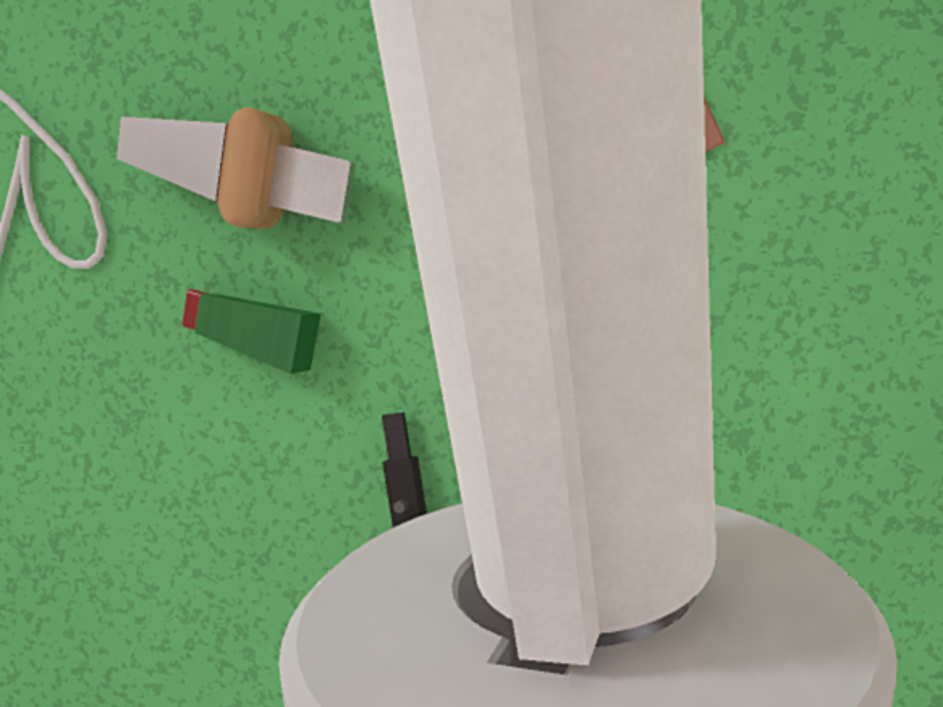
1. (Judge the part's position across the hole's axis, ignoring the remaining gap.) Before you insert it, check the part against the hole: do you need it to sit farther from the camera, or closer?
Farther

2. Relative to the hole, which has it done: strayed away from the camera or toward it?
toward

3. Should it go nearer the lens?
No

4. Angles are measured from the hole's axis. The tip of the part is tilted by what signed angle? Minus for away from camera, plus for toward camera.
-7°

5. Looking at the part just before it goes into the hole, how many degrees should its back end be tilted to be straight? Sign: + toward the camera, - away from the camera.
-7°

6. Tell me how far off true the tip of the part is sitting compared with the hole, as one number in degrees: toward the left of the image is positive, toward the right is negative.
-5°

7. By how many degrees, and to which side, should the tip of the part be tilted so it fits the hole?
5° to the left

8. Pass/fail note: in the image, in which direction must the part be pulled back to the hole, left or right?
Left

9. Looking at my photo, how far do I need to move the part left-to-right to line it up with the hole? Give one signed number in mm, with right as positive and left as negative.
-2.7 mm
